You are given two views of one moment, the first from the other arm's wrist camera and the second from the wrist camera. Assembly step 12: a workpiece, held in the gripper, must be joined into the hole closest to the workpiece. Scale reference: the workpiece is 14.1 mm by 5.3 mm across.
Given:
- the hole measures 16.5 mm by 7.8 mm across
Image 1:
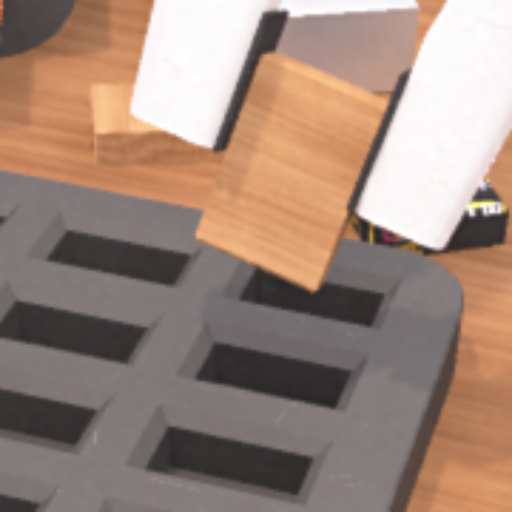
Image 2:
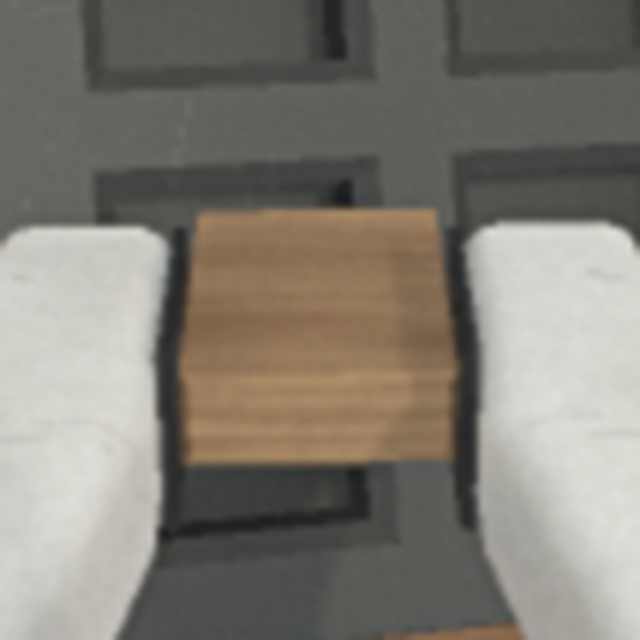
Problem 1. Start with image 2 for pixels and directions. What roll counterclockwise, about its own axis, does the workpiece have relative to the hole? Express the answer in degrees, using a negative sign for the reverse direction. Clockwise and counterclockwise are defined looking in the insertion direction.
0.0
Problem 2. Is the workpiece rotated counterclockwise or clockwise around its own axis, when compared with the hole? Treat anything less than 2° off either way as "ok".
ok
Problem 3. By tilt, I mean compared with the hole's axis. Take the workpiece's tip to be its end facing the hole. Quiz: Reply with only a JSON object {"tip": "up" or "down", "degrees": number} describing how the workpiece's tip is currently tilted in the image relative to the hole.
{"tip": "up", "degrees": 24.0}
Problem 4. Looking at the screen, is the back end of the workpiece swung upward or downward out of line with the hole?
downward
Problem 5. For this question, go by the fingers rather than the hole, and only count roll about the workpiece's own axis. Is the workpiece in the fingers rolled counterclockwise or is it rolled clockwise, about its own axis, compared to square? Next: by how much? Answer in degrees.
0.0°
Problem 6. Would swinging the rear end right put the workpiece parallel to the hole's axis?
yes
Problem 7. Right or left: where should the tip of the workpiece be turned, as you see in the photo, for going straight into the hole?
left
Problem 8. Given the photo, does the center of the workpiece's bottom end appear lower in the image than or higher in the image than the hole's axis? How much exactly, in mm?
0.1 mm higher
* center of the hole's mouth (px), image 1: (273, 364)
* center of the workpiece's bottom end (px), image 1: (259, 262)
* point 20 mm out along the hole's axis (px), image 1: (279, 212)
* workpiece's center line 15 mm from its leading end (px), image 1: (310, 130)
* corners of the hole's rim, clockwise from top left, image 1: (215, 330), (353, 359), (335, 400), (193, 370)
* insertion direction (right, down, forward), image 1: [-0.06, 0.72, 0.69]
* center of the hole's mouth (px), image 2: (243, 244)
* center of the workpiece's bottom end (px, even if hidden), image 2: (317, 247)
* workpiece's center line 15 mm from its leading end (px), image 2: (318, 368)
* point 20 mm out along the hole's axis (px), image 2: (310, 252)
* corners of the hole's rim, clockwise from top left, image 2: (117, 193), (358, 180), (364, 294), (124, 311)
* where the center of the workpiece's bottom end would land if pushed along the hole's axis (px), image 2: (272, 242)
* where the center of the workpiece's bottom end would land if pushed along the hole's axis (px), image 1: (256, 361)
